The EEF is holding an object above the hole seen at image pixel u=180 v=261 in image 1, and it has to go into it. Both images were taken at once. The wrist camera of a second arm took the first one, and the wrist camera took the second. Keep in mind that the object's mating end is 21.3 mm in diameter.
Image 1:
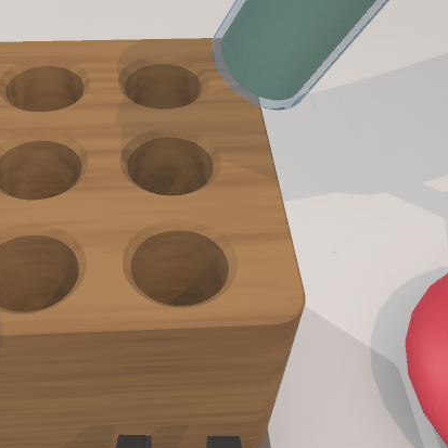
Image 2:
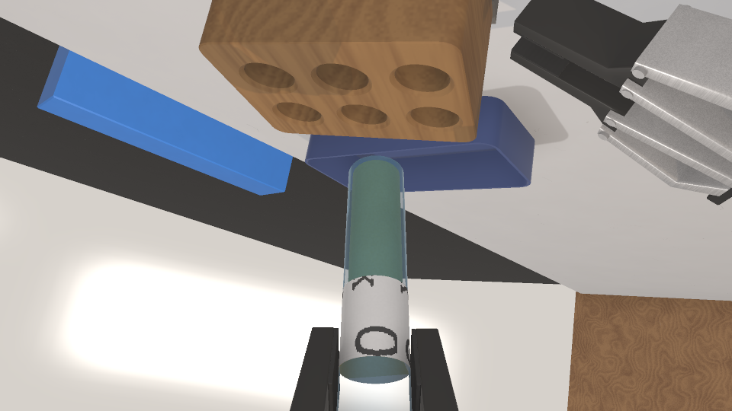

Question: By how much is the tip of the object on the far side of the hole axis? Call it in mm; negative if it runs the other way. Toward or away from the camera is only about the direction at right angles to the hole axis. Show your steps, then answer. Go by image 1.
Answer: Image 1: tip at (258,67), hole at (180,261)
Image 2: tip at (376,172), hole at (421,82)
Let g be the gap along the axis, d the offset away from image 1's camera, and s the offset to the right in image 1
s ≈ 12.9 mm
In image 1 it looks 38.6 mm out along the axis: 0.65 g + 0.76 d - 0.05 s = 38.6
In image 2 it looks -11.6 mm across the axis (right is positive): -1.0 d - 0.08 s = -11.6
Solving: g = 48.0 mm, d = 10.6 mm
So: 10.6

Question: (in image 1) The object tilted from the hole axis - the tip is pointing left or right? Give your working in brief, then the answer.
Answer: Tip at (258,67)
10 mm back along its center line: (285,31)
If it were straight, that would be at (265,19)
The difference has a component of 20.7 px right
At about 5.48 px/mm, that's 20.7 / 5.48 = 3.8 mm
Its tail end leans asin(3.8 / 10) = 22° that way, so its tip points left
So: Left

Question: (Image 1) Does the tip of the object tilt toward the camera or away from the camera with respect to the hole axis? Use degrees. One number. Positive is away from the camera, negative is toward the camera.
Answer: 11
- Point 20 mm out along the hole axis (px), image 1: (182,202)
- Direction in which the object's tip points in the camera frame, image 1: [-0.37, 0.38, 0.85]
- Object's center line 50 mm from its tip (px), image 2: (375,284)
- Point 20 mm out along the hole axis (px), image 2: (414,124)
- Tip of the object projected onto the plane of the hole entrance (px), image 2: (395,63)
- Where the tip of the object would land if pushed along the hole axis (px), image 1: (234,234)

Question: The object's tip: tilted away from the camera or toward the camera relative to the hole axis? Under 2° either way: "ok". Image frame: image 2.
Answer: Away
